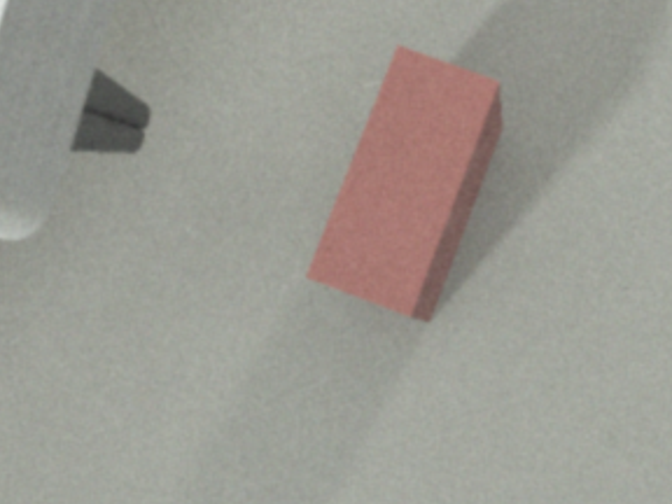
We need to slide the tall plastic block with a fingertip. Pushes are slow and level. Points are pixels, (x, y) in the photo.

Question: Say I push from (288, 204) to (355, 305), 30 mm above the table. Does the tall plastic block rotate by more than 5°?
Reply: Yes
